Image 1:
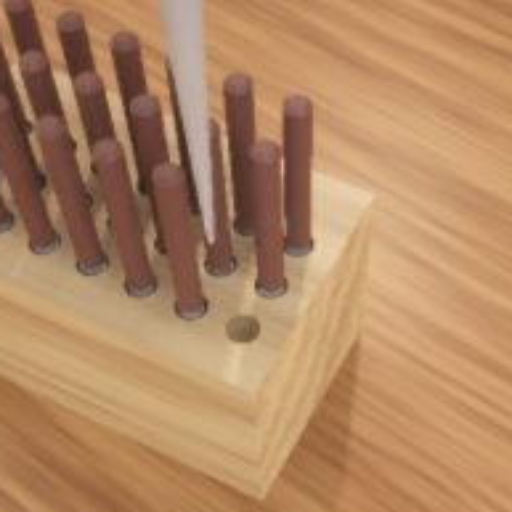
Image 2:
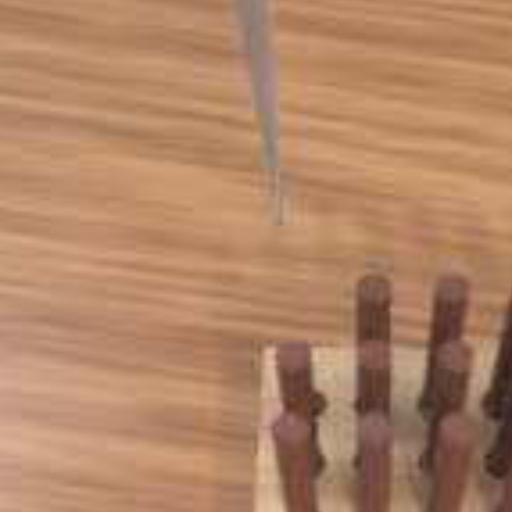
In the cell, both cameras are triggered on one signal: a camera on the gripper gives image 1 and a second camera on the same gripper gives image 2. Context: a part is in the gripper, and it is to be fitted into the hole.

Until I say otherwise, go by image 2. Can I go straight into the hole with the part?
No. Move the part 0.10 cm right and 1.03 cm towards the camera. Then guide it straight in.
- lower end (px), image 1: (210, 240)
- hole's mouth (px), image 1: (242, 328)
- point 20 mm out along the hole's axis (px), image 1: (236, 265)
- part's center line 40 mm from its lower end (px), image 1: (183, 25)
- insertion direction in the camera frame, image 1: [0.01, 0.49, 0.87]
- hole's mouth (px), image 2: (308, 404)
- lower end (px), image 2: (281, 223)
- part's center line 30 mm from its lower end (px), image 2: (261, 69)
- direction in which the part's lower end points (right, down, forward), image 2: [0.01, 0.48, 0.88]
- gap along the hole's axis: 3.96 cm
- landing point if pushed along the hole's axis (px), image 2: (297, 356)
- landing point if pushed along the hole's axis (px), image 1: (228, 373)
